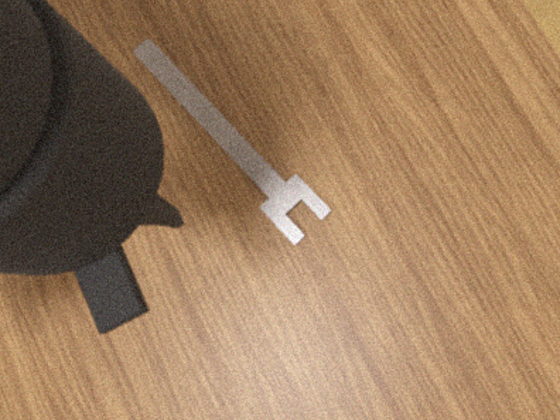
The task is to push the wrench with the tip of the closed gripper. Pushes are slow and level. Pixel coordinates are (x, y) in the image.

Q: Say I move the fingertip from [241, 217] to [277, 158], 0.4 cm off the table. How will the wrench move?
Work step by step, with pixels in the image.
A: In the image, it goes mostly up.
The center of mass is at [232, 142].
The push's line passes right of the center of mass.
Pushing up, right of the center of mass, turns it counterclockwise.
Answer: It slides, and turns counterclockwise by about 15° (seen from above).
